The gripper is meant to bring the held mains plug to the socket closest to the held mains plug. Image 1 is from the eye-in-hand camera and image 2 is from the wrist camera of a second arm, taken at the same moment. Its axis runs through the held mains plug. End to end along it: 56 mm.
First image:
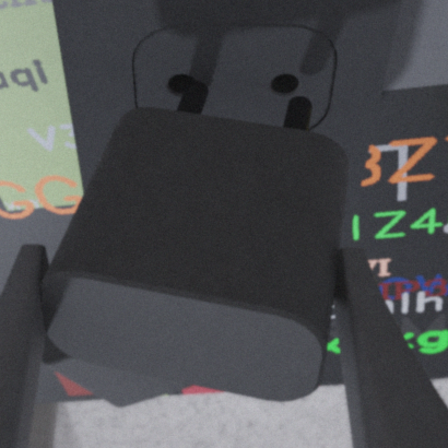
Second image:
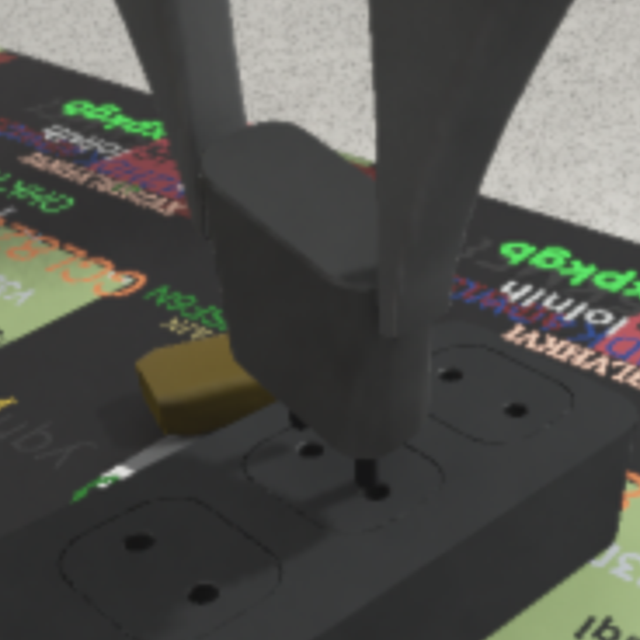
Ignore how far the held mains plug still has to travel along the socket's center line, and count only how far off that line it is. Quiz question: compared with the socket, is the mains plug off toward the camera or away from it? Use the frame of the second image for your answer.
Away from it
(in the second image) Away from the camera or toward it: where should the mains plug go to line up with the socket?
Toward it
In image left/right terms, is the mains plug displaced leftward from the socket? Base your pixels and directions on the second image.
Yes
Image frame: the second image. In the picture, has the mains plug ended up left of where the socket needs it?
Yes
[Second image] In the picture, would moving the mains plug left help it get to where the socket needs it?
No
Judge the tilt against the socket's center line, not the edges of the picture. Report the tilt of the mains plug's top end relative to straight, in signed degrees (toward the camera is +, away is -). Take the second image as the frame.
+15°
